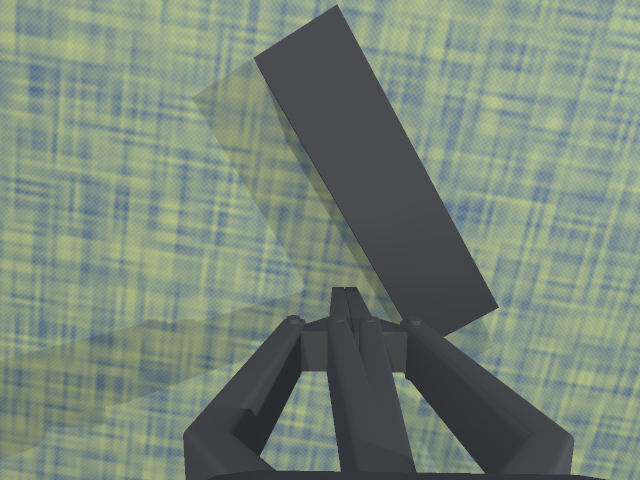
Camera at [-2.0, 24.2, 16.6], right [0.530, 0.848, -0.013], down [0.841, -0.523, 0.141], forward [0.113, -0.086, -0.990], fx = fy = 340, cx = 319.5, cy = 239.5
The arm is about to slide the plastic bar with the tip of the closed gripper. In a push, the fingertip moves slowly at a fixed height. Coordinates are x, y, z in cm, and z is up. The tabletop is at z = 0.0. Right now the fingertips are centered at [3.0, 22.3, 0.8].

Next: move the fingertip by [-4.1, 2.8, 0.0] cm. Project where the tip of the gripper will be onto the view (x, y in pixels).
[349, 197]

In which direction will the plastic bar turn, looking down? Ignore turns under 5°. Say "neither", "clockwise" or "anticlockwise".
neither

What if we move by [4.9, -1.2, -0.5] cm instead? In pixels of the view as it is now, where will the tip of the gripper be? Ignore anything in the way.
[374, 387]
